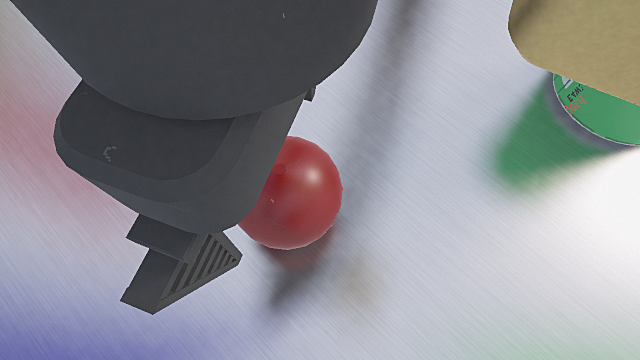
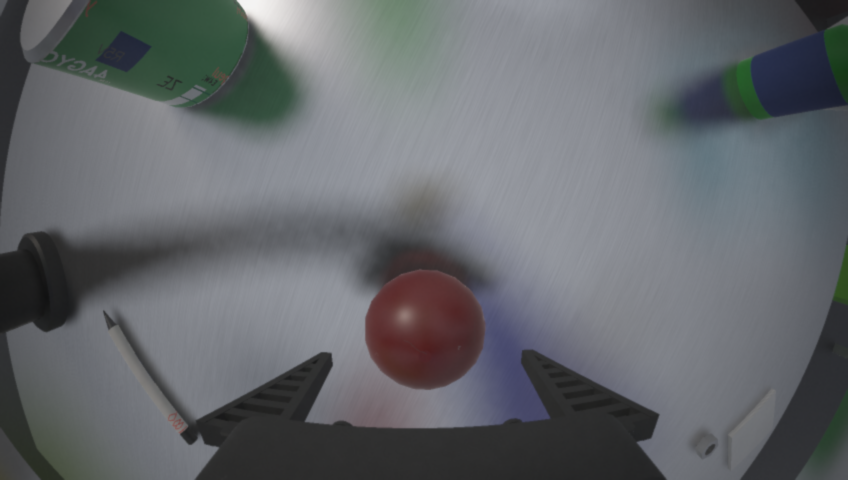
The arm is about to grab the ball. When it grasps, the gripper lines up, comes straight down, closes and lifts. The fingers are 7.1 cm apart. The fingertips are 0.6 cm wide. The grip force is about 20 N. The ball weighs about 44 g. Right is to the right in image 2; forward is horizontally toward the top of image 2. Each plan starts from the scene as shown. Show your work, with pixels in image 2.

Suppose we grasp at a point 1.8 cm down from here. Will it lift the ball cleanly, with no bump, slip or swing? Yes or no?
Open fingertips: (342, 340) and (510, 338)
Their height above the table: 3.2 cm
Way in: clear.
The fingers overlap it by 2.0 cm from their tips.
Width at the pads: 4.9 cm
Once gripped, the pads press on it about 10° from head-on.
Weight: about 44 g
Center of mass: (424, 329), 0.3 cm horizontally from the middle of where it's gripped
The pads can hold that.
Answer: Yes

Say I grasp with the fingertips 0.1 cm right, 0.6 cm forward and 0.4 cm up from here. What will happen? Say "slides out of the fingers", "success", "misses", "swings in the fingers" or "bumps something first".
Open fingertips: (329, 348) and (527, 345)
Their height above the table: 5.4 cm
Way in: clear.
Between the pads: nothing. They close 0.2 cm short of it.
Answer: misses

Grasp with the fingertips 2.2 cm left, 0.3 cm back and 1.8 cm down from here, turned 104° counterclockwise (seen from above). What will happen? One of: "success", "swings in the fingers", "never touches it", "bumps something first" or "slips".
Open fingertips: (349, 266) and (399, 412)
Their height above the table: 3.2 cm
Way in: clear.
The fingers overlap it by 1.1 cm from their tips.
They meet a corner or a slope.
That's too steep for friction to hold.
Answer: slips
